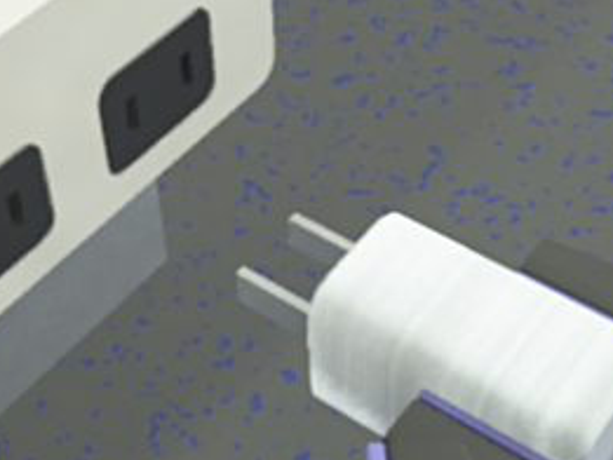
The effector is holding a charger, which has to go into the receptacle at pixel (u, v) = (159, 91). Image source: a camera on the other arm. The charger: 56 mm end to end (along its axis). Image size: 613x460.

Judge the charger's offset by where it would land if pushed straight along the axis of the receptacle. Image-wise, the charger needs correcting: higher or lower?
Higher
